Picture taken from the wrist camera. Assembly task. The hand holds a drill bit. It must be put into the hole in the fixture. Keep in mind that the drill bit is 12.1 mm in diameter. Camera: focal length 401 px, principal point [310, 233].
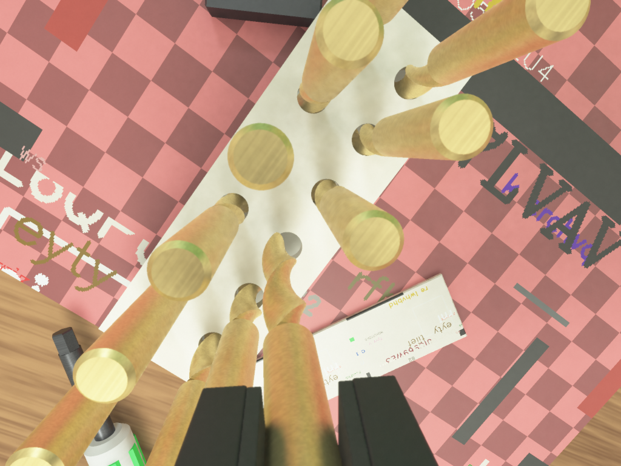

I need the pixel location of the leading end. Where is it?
[277, 247]

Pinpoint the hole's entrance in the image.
[287, 246]

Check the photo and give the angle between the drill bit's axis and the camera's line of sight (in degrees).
21.0°

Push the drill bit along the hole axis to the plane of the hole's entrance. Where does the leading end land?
[277, 241]

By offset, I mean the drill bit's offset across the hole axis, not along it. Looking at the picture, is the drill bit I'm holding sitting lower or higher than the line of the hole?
higher

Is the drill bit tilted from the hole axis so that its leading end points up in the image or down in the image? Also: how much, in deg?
up, 7.4°

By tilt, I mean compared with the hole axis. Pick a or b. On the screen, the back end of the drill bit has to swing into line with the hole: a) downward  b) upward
b

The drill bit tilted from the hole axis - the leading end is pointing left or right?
left
